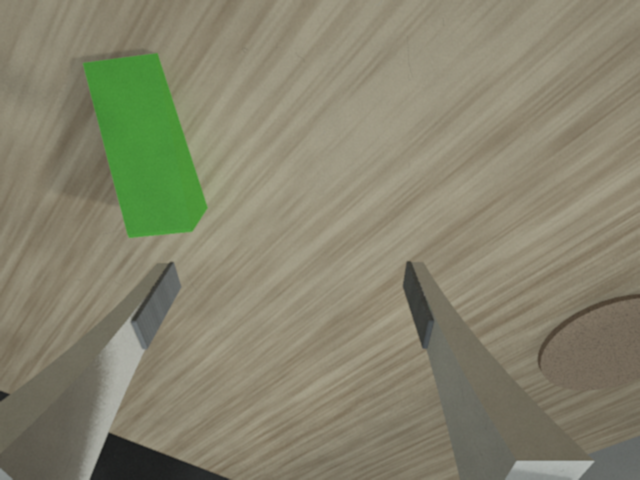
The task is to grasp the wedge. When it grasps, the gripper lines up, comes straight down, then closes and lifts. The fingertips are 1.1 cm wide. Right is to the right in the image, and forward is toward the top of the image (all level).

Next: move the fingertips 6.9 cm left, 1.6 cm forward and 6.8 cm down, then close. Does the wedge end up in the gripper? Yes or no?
Yes

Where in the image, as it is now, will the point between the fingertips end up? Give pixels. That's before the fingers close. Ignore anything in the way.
[153, 158]

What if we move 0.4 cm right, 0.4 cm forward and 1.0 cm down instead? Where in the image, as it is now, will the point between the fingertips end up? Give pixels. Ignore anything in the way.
[304, 246]

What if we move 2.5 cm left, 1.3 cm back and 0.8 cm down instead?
[226, 287]

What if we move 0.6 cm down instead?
[292, 263]
